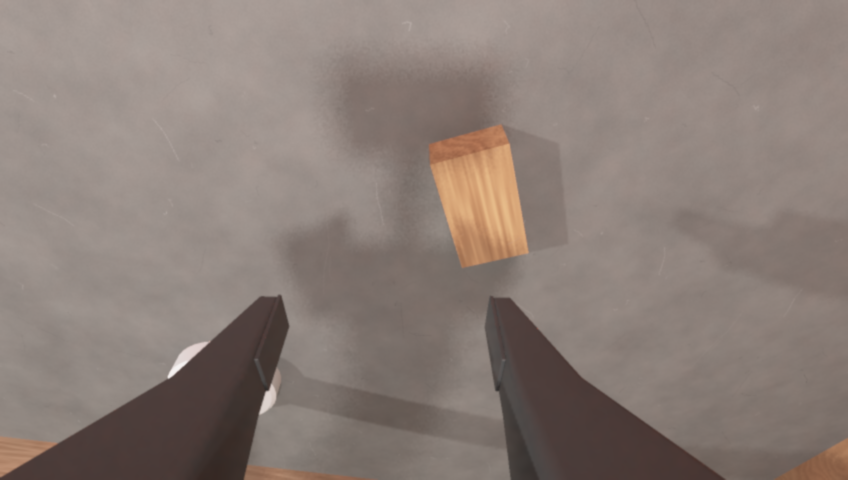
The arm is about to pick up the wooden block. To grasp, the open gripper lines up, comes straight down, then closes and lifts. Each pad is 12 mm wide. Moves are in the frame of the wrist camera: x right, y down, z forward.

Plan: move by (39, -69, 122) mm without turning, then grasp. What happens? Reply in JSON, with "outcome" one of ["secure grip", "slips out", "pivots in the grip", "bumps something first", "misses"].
{"outcome": "secure grip"}

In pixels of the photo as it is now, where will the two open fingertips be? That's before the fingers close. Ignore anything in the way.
(425, 152) and (522, 153)
